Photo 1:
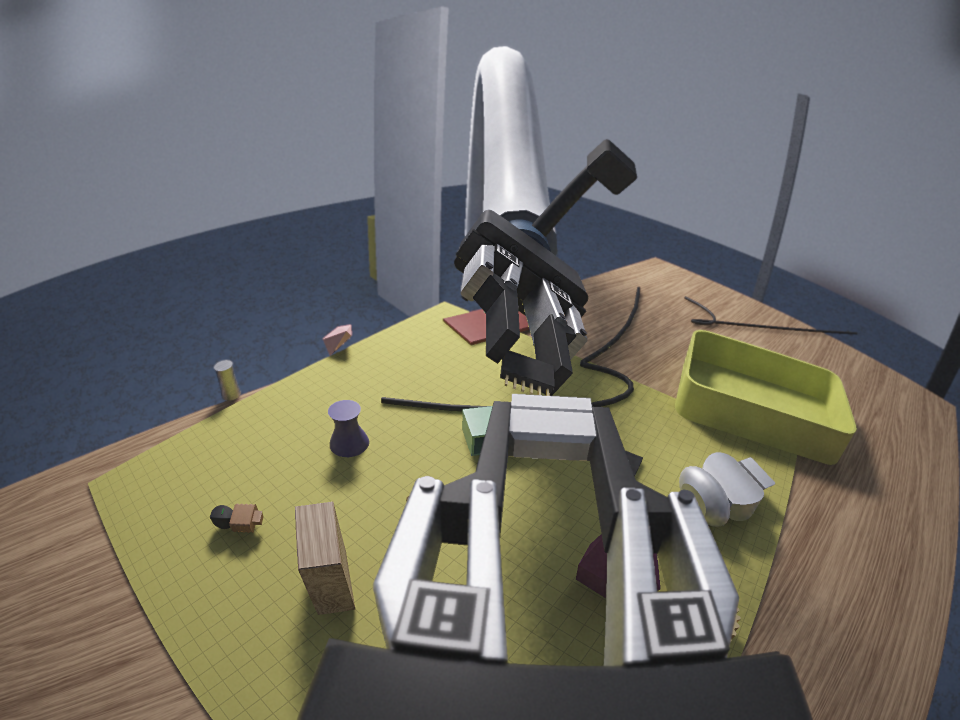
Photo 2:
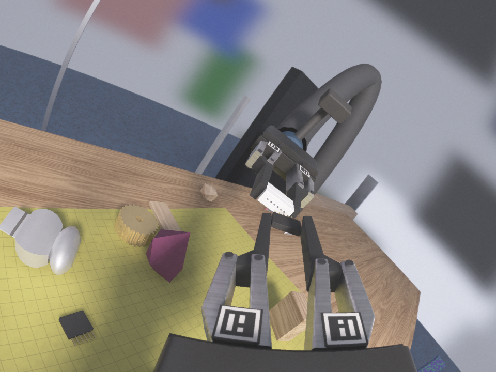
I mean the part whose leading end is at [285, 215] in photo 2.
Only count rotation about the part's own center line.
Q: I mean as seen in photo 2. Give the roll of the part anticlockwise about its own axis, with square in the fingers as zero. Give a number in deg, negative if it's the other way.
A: -16
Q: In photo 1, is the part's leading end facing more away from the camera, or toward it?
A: Toward
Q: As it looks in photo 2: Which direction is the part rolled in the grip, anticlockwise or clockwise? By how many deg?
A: Clockwise, 16°
